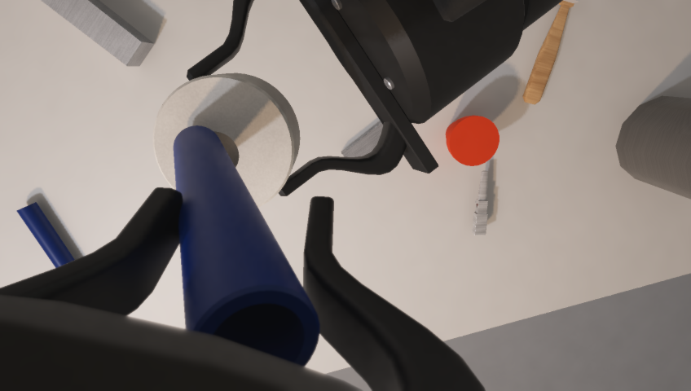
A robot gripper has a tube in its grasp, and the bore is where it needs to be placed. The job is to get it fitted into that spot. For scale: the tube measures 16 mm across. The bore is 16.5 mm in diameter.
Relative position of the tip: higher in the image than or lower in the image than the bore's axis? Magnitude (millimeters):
Higher, 3 mm

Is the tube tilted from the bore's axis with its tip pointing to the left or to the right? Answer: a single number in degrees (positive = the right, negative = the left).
-21

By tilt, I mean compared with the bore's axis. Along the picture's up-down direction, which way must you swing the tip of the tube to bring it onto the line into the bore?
Downward

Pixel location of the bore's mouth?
(215, 154)

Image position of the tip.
(197, 148)

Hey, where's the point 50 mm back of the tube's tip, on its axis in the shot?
(211, 193)

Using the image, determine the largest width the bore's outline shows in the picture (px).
48 px

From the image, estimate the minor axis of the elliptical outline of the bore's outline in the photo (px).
43 px

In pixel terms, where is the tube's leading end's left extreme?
(173, 150)

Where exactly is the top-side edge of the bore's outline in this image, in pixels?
(213, 131)

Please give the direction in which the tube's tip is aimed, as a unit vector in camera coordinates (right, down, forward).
[-0.37, -0.32, 0.87]

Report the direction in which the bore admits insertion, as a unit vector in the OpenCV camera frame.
[-0.01, -0.30, 0.95]

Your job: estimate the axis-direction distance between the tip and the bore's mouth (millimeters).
3 mm

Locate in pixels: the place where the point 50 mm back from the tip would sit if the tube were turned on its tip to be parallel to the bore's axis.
(130, 189)

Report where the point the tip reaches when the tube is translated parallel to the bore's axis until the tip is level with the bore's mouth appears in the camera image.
(200, 146)
